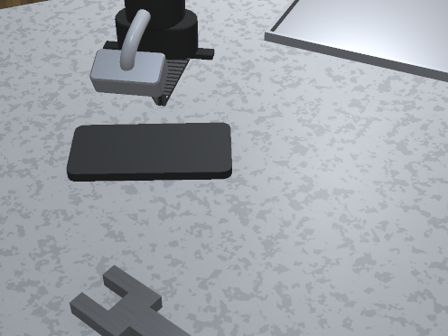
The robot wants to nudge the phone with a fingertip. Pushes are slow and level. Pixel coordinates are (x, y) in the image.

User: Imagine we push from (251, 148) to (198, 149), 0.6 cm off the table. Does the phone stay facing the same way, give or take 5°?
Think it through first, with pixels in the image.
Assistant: In the image, it goes mostly left.
The center of mass is at (150, 151).
The push's line passes through the center of mass.
Pushing left, through the center of mass, slides it with almost no turn.
Answer: Yes.
